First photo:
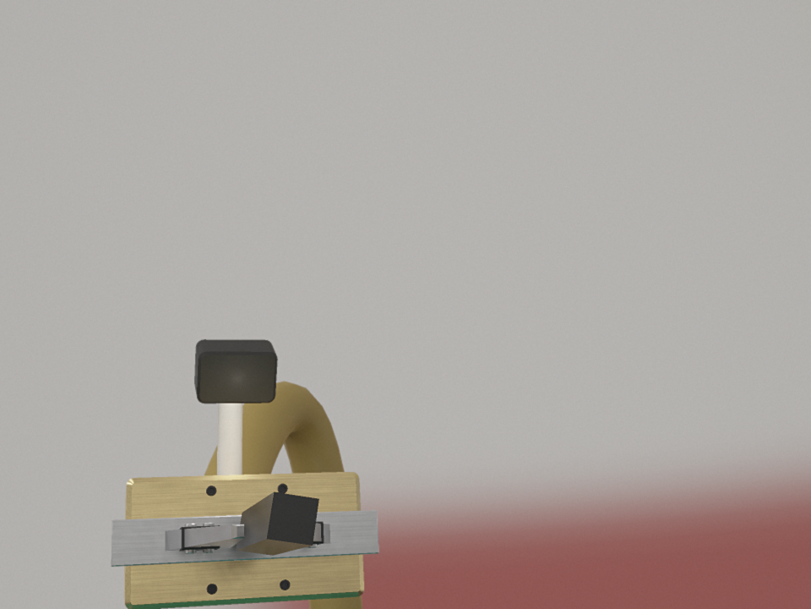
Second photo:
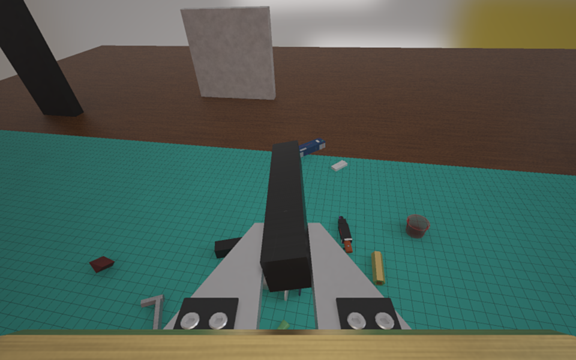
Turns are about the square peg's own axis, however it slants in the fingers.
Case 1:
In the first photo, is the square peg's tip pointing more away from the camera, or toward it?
toward
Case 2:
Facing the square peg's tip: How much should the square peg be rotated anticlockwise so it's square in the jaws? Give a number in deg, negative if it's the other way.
10
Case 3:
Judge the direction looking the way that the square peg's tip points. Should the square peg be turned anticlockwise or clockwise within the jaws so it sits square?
clockwise
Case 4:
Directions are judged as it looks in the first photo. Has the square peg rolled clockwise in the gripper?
yes
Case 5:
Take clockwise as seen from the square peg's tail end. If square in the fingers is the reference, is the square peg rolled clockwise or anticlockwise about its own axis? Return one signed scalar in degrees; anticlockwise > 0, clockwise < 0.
10
